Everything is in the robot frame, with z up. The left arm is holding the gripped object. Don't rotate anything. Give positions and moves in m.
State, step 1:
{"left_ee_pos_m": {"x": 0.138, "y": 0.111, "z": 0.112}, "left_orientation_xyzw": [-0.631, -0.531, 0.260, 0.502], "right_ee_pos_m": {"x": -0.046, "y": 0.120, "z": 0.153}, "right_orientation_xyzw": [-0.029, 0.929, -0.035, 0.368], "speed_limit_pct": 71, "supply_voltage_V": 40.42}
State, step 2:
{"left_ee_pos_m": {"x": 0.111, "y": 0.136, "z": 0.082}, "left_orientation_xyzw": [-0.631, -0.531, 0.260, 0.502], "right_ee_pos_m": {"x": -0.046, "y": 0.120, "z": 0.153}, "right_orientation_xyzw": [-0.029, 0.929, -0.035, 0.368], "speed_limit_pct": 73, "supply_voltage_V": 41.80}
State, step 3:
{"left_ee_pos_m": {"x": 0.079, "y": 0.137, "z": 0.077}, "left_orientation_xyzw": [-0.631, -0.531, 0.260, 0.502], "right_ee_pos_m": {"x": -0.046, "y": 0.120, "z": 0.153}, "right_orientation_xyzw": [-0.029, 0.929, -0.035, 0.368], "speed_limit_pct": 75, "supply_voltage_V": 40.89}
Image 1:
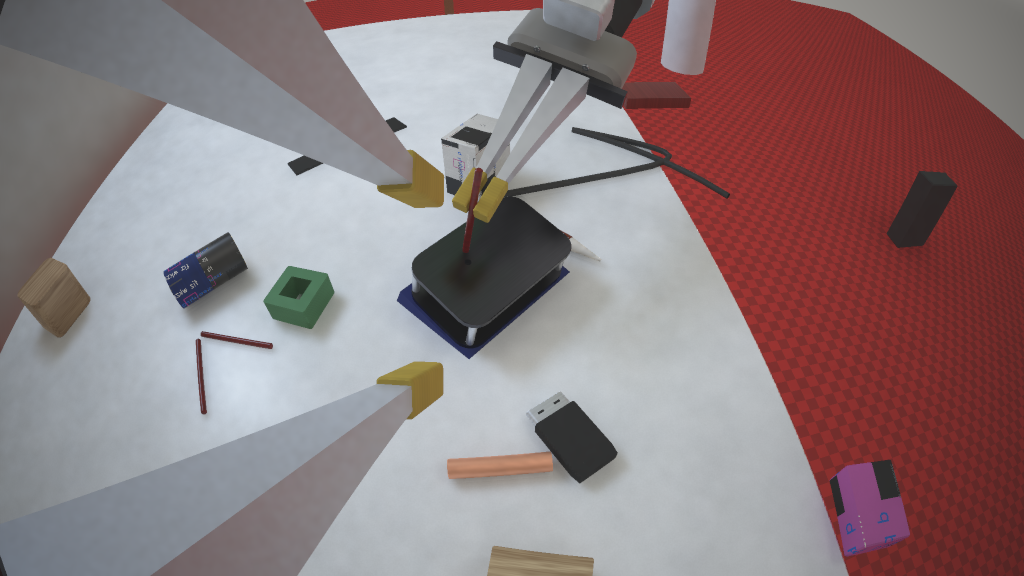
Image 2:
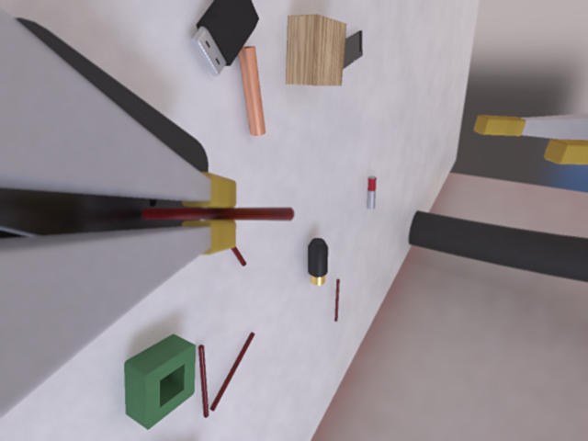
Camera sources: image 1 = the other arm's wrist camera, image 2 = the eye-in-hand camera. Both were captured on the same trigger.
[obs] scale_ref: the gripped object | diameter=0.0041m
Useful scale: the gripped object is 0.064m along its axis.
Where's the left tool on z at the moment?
0.077
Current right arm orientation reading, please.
[-0.029, 0.929, -0.035, 0.368]
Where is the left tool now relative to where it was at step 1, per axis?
{"x": -0.059, "y": 0.026, "z": -0.035}
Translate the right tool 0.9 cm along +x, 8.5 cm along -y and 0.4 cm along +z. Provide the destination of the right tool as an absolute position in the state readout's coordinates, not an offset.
{"x": -0.037, "y": 0.035, "z": 0.157}
